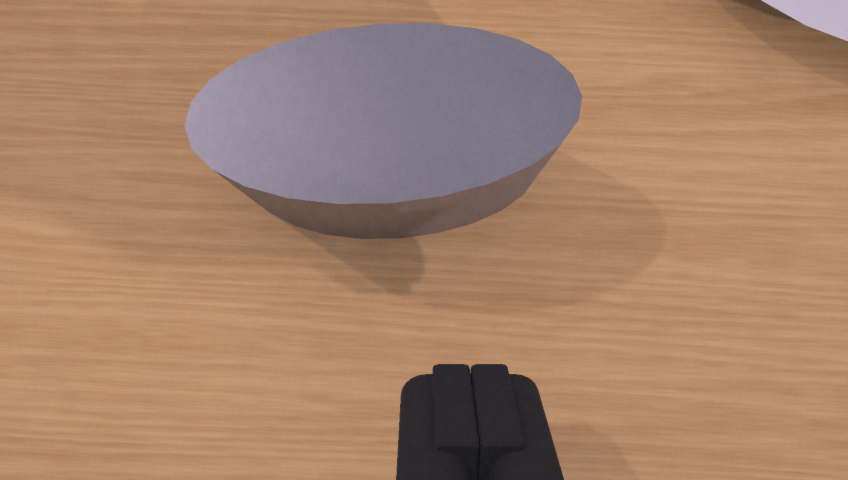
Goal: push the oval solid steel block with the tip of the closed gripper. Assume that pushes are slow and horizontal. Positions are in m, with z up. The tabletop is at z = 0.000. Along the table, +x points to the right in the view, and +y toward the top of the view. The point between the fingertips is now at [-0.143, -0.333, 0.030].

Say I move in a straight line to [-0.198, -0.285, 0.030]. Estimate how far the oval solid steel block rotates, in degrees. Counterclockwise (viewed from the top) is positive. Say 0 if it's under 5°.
-14

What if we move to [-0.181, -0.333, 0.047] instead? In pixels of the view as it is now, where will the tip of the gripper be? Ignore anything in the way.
[271, 400]

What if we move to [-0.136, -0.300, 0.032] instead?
[497, 241]

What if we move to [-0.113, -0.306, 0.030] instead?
[598, 268]
